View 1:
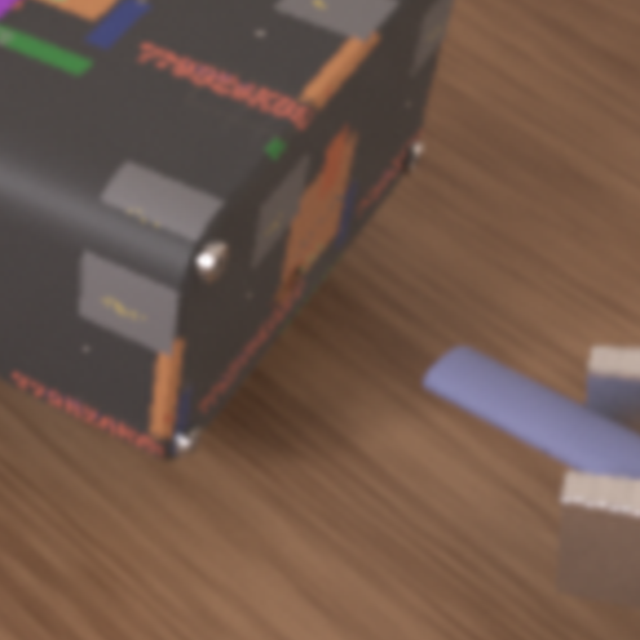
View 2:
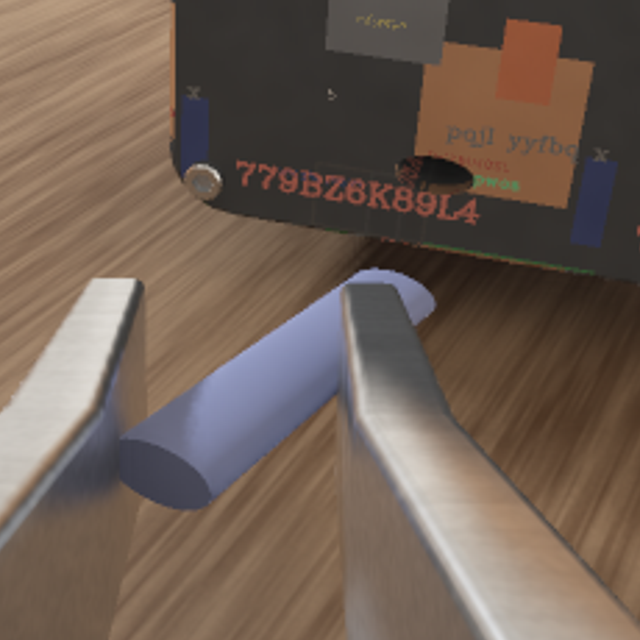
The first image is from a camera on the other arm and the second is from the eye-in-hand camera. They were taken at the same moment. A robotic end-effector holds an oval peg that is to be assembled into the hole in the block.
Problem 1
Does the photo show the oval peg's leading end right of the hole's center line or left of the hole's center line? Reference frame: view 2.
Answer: Left
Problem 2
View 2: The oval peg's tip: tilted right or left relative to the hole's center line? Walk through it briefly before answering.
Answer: Tip at (393, 293)
30 mm back along its center line: (252, 401)
If it were straight, that would be at (336, 481)
The difference has a component of 103.6 px left
At about 11.72 px/mm, that's 103.6 / 11.72 = 8.8 mm
Its rear end leans asin(8.8 / 30) = 17° that way, so its tip points right
=> Right
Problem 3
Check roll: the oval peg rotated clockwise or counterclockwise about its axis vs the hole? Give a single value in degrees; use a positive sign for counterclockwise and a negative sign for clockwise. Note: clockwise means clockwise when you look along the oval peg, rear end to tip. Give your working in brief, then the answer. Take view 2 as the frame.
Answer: Across its tip, its midline runs from (353, 281) to (434, 305)
Matched to the hole, that would run from (353, 280) to (434, 306)
So it's rolled about 1° counterclockwise
=> +1
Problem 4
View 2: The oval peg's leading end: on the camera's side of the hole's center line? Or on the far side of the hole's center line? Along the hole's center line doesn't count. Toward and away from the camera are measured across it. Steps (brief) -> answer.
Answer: View 2: tip at (393, 293), hole at (434, 175)
View 1: tip at (446, 366), hole at (287, 287)
Let g be the gap along the axis, d the offset away from view 2's camera, and s the offset to the right in view 2
s ≈ -0.7 mm
In view 2 it looks 13.4 mm out along the axis: 0.47 g + 0.88 d = 13.4
In view 1 it looks 25.5 mm out along the axis: 0.97 g + 0.15 d + 0.21 s = 25.5
Solving: g = 26.3 mm, d = 1.2 mm
=> Far side
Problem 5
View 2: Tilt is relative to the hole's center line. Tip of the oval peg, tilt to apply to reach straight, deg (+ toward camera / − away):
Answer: 8°
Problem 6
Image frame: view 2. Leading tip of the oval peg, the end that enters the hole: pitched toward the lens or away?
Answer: Away
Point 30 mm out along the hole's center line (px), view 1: (474, 368)
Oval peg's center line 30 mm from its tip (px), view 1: (626, 462)
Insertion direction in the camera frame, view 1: [-0.83, -0.43, 0.35]
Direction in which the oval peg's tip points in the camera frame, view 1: [-0.63, -0.47, 0.61]
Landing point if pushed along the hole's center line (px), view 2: (426, 182)
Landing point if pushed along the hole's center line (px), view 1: (283, 296)
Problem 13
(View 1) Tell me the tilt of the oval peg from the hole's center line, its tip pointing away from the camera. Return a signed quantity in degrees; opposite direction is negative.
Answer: +19
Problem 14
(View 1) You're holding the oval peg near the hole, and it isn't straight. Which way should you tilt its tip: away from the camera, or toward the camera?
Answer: toward
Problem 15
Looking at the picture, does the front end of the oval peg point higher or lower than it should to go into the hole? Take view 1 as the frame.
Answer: higher
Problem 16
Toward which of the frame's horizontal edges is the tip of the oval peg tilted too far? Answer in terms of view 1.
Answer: Toward the top edge
